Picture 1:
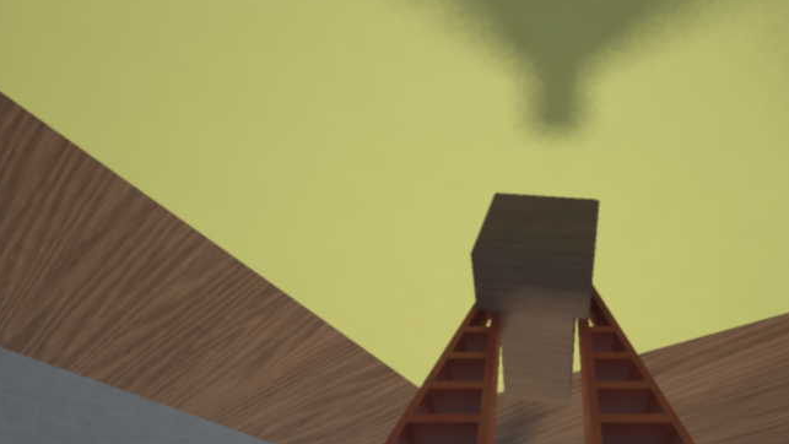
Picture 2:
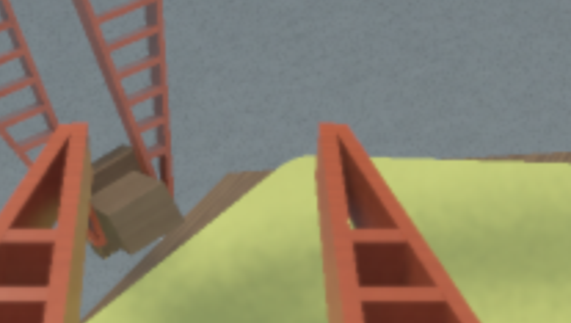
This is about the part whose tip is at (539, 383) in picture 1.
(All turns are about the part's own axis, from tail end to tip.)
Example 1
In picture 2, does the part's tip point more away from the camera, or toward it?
toward
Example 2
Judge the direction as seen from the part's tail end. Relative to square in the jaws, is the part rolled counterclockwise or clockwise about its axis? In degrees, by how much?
8 degrees clockwise
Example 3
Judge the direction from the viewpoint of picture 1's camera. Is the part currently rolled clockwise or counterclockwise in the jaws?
clockwise
